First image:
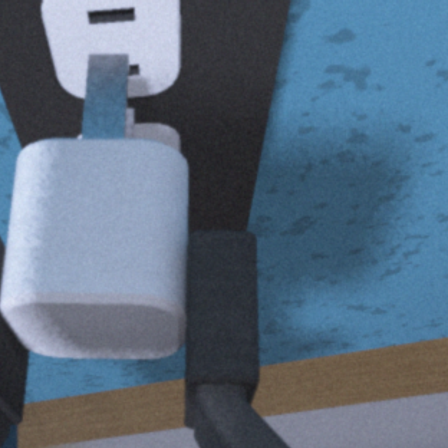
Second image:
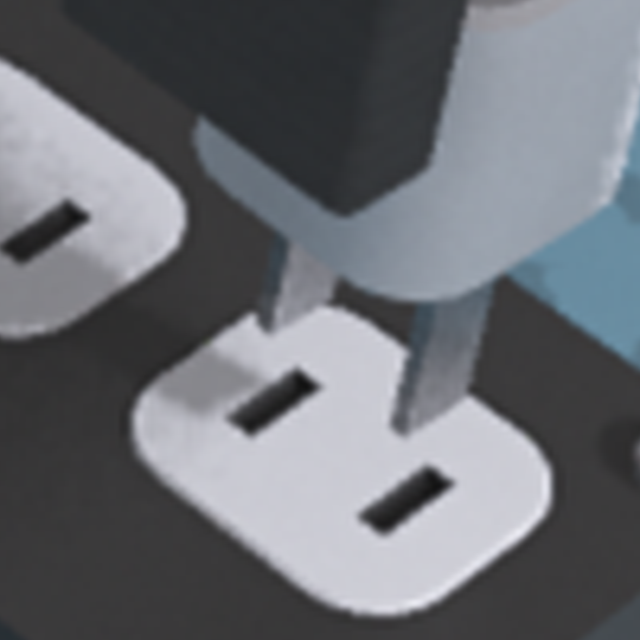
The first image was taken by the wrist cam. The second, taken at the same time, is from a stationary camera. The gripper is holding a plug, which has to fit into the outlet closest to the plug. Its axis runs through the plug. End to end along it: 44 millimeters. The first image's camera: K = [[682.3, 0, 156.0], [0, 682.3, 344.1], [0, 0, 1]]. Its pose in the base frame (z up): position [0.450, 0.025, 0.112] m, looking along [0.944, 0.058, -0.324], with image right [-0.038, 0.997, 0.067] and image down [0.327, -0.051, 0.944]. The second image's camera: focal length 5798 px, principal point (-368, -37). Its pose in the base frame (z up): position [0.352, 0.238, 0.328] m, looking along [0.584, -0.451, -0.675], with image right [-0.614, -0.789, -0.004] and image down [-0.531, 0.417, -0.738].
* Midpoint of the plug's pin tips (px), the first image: (112, 84)
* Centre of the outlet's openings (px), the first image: (115, 45)
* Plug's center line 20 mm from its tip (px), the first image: (106, 187)
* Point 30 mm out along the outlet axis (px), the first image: (124, 199)
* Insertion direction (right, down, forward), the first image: [-0.07, -0.94, 0.32]
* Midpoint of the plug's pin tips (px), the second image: (358, 367)
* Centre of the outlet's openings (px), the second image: (339, 450)
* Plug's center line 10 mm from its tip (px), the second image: (382, 262)
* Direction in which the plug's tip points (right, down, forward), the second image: [-0.09, 0.76, 0.64]
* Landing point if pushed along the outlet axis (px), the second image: (348, 447)
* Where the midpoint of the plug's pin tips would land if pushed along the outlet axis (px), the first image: (110, 44)

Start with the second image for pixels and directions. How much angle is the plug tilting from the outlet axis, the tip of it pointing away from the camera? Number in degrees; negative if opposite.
-3.3

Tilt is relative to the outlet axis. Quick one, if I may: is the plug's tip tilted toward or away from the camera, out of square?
Toward

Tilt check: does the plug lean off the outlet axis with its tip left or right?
Left

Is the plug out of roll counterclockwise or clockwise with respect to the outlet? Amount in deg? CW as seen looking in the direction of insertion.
0.0°

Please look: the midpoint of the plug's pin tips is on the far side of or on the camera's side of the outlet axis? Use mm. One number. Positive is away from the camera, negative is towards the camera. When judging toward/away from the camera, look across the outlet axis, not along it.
0.4
